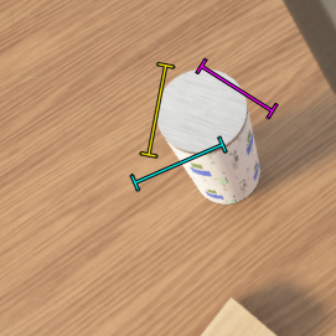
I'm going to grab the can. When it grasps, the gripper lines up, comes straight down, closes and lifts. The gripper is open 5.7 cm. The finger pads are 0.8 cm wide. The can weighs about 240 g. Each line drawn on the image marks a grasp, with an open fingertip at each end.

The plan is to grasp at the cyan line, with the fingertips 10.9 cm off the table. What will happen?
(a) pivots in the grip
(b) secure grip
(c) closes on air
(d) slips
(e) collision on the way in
e
